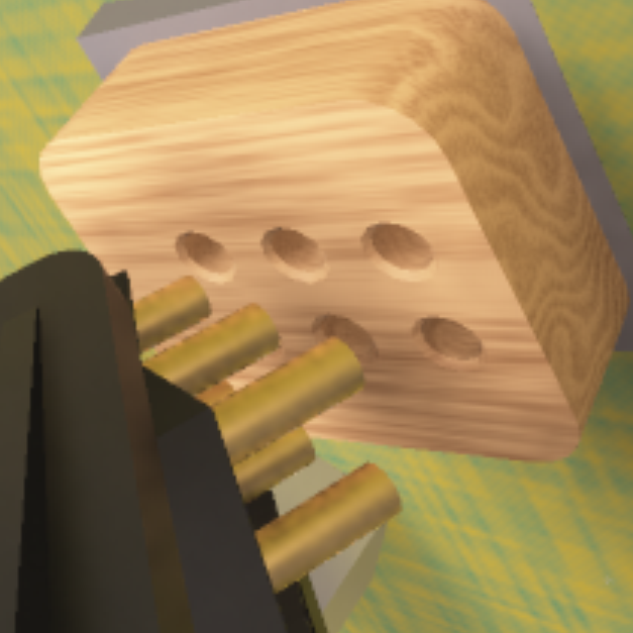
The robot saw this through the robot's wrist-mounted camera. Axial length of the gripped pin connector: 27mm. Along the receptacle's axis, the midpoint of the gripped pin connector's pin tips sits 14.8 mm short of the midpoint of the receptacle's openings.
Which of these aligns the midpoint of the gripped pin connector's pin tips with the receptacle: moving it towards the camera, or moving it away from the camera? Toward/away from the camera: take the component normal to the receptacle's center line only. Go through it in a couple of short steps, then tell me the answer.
Leading end at (281, 383), receptacle at (320, 298)
Gap along the axis ≈ 14.8 mm
Pushed straight in, it lands at (346, 273)
Its miss has a component of 35.3 px towards the camera
Scale that way ≈ 5.91 px/mm
Offset = 35.3 / 5.91 = 6.0 mm
Answer: Away
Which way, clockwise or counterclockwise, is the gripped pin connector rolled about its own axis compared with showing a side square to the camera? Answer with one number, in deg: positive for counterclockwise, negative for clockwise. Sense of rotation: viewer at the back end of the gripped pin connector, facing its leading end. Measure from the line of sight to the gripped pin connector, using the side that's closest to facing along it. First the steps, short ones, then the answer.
Across its leading end, its midline runs from (258, 310) to (304, 454)
Square to the camera, that would run from (238, 311) to (326, 459)
So it's rolled about 31° clockwise
Answer: -31
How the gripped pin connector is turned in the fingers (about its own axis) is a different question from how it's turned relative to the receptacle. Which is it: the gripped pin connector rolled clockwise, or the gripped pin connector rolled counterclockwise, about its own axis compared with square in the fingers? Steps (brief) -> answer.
Across its leading end, its midline runs from (258, 310) to (304, 454)
Square in the fingers, that would run from (260, 311) to (301, 452)
So it's rolled about 3° counterclockwise
Answer: Counterclockwise
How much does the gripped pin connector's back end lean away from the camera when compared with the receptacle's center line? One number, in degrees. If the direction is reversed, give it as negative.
+6
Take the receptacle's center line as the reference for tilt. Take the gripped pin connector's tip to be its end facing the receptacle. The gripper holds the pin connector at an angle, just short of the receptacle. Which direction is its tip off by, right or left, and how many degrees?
Right, 26 degrees
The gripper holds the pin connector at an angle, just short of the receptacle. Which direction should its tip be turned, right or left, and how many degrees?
Left, 26 degrees
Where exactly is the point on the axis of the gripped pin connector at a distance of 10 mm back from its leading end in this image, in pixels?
(191, 435)
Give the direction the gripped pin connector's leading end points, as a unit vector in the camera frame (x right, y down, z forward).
[0.86, -0.39, 0.34]
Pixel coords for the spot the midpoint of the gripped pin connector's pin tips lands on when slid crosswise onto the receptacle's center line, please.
(256, 406)
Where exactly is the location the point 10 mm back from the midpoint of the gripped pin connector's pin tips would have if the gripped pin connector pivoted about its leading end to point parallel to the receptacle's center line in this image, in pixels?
(231, 469)
